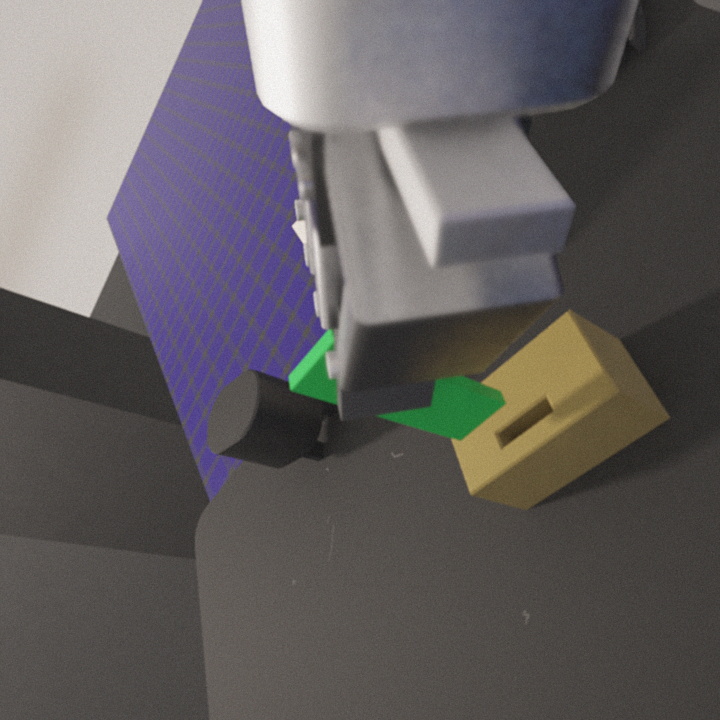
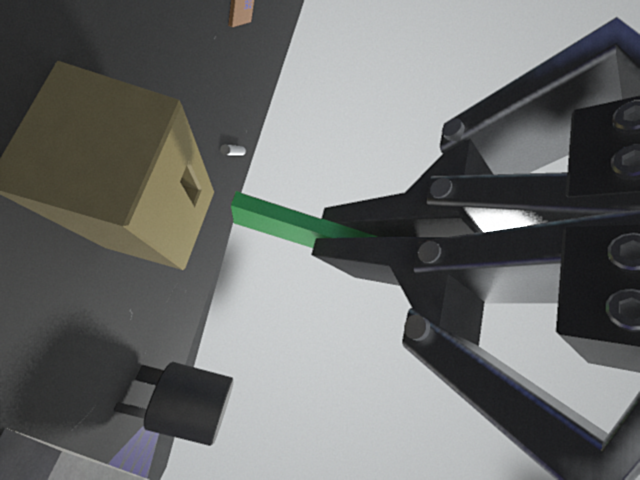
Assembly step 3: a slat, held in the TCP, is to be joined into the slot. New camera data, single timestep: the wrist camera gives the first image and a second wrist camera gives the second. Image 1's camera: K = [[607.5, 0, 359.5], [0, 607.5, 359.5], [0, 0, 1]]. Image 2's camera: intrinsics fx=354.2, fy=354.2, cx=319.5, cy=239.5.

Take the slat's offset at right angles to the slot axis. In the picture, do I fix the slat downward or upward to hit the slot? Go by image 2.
Fix it upward in the picture.

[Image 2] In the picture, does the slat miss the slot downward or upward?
It misses downward in the picture.

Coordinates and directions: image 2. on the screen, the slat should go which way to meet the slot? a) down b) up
b

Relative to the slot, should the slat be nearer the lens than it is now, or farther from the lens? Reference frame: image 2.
Nearer

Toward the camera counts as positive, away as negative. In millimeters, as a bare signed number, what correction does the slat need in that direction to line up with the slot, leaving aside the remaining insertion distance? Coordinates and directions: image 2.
4

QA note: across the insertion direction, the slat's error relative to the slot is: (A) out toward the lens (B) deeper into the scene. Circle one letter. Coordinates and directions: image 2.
B

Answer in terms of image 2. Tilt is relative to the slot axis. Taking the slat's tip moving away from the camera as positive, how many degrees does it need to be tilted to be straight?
2.1°

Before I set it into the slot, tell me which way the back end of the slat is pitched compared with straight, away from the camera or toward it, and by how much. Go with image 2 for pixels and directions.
Away from the camera by 2.1°

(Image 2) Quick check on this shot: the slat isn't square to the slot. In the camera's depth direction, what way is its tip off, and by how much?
Toward the camera, 2.1°
